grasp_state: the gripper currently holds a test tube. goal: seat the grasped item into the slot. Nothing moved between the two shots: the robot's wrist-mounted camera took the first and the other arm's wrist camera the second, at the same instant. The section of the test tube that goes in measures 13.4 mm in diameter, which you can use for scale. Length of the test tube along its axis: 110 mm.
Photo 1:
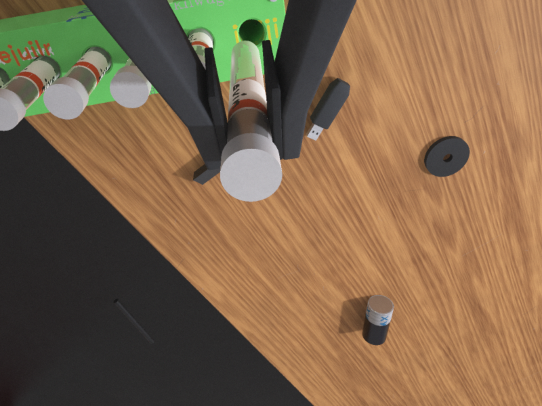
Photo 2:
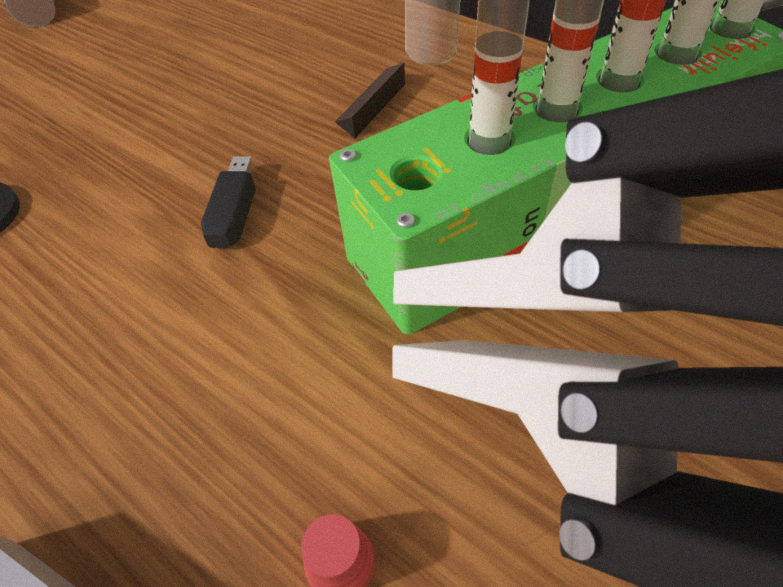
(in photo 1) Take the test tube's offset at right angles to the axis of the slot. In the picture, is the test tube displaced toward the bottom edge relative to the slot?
Yes
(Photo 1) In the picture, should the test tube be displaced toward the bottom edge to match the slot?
No
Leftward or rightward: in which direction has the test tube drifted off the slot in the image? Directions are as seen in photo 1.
Leftward
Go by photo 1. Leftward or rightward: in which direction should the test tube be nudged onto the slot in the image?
Rightward
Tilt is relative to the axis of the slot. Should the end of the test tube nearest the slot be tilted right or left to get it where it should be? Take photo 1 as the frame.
left
